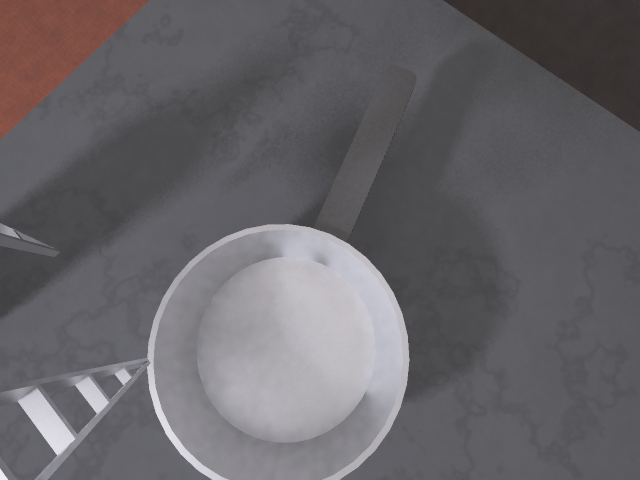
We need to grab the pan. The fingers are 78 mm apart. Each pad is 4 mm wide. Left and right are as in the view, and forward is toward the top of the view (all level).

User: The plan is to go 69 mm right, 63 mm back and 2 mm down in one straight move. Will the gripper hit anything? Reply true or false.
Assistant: false
